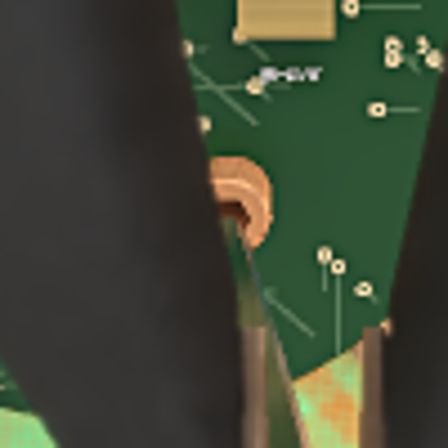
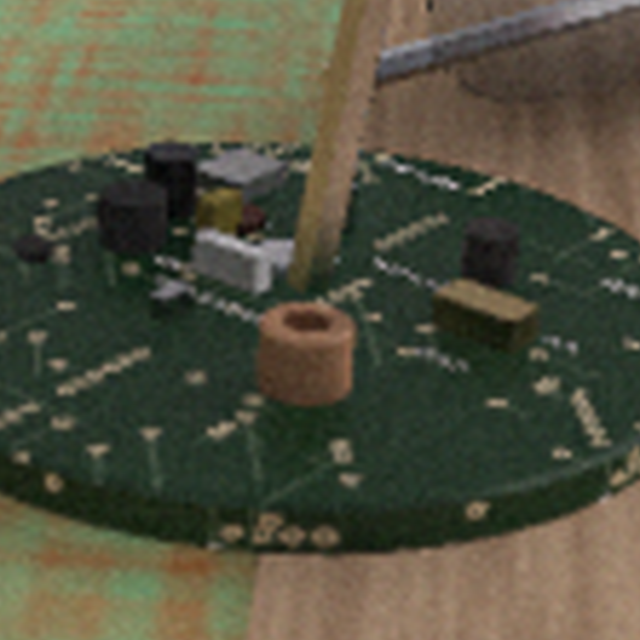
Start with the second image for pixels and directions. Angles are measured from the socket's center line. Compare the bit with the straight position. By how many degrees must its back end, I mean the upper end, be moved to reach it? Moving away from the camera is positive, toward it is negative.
+6°

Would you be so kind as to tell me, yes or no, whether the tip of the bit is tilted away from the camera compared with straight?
Yes

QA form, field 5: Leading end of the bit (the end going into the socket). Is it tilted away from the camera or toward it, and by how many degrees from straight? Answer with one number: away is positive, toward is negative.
6°

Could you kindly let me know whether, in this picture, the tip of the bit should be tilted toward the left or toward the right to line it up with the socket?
The tip should be tilted toward the right.

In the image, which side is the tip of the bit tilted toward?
Left
